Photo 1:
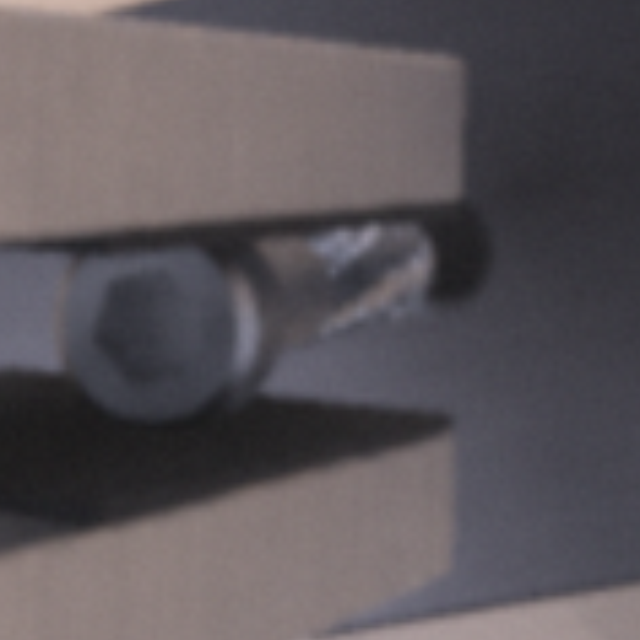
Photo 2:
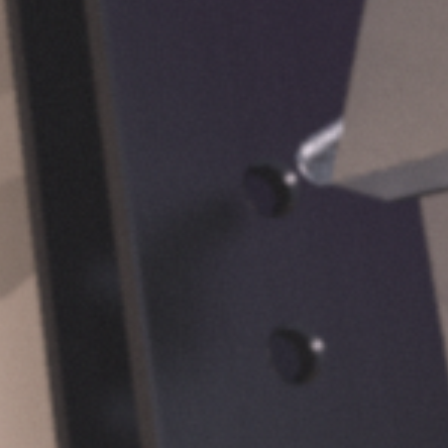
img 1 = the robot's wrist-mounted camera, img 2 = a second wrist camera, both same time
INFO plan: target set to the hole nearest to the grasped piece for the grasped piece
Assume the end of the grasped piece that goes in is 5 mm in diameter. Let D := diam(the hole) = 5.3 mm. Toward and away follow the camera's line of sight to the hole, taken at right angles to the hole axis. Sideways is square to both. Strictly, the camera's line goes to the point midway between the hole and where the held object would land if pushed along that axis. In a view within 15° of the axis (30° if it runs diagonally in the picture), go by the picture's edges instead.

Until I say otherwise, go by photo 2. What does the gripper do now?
It's lined up and straight, so guide it straight in.
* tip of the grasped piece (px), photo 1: (384, 263)
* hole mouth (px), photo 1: (431, 252)
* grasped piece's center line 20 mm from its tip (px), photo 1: (256, 297)
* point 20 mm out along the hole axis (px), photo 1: (320, 282)
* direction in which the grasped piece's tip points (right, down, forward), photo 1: [0.38, 0.02, 0.93]
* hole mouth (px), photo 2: (270, 188)
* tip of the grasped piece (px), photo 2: (318, 161)
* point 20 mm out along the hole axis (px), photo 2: (392, 119)
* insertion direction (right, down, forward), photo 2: [-0.27, 0.22, 0.94]
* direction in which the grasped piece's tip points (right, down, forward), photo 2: [-0.27, 0.22, 0.94]
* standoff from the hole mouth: 8.7 mm
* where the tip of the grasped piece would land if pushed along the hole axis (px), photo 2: (270, 189)
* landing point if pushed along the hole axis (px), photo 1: (428, 251)
